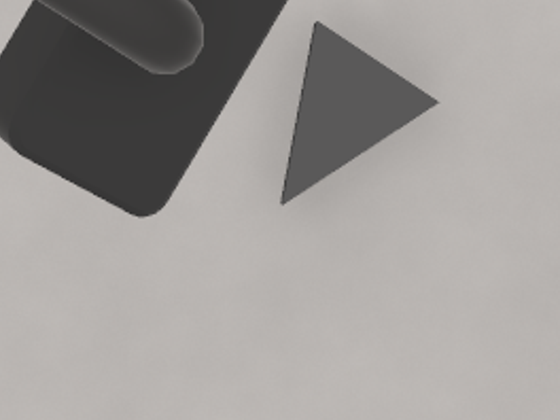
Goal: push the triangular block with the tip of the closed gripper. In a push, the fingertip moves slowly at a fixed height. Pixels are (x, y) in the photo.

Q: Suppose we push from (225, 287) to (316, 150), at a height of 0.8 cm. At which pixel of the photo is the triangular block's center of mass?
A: (344, 109)

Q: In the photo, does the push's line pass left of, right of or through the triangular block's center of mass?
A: Through it

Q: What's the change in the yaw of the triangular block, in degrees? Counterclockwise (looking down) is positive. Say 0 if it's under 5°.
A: 0
